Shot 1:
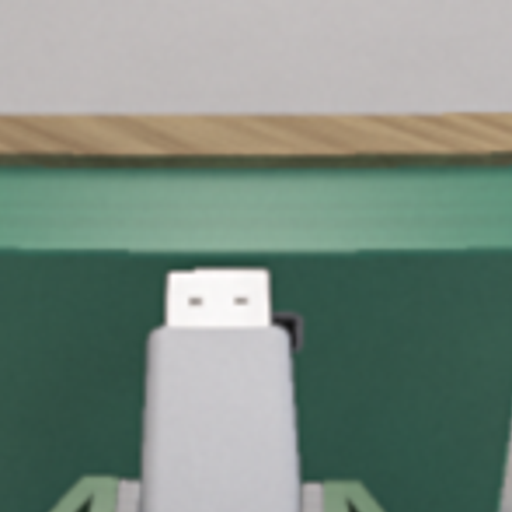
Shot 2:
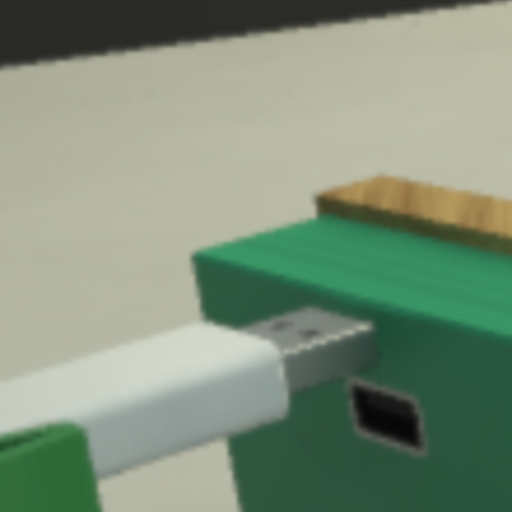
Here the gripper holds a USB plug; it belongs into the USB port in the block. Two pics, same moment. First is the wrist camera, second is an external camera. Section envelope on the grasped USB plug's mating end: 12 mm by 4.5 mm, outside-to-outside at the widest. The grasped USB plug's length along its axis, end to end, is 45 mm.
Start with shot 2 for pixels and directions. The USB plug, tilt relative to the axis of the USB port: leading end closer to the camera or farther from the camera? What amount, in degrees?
Farther, 2°

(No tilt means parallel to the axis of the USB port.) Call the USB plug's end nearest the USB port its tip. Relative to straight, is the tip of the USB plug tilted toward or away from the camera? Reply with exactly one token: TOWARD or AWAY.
AWAY

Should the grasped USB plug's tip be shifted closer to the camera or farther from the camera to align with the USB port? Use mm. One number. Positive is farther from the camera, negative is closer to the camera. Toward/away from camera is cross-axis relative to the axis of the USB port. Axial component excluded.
-0.3

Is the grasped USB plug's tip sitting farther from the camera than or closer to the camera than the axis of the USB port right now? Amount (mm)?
Farther, 0.3 mm

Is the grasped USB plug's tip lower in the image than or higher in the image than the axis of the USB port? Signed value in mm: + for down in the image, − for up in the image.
-9.2

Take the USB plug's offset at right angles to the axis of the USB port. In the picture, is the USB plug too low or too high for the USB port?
It's too high in the picture.
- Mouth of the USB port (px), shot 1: (245, 332)
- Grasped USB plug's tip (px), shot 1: (218, 285)
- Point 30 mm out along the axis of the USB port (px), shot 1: (240, 511)
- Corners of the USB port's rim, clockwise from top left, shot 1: (194, 316), (297, 316), (296, 348), (195, 348)
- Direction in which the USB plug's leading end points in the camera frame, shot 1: [-0.02, -0.43, 0.90]
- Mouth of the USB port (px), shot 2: (386, 416)
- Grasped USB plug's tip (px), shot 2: (345, 335)
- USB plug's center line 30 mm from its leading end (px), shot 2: (84, 420)
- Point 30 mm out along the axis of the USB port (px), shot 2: (124, 505)
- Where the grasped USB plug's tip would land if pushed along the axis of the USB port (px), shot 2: (356, 332)
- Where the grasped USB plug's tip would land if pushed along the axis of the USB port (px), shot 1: (218, 278)

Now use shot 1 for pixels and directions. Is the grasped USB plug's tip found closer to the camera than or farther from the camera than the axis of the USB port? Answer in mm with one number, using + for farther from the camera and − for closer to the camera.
-8.5

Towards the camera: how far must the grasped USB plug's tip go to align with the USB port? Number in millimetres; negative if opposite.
-8.5

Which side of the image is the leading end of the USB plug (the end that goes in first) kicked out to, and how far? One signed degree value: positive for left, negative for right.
2°

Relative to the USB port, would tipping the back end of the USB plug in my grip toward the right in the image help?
No
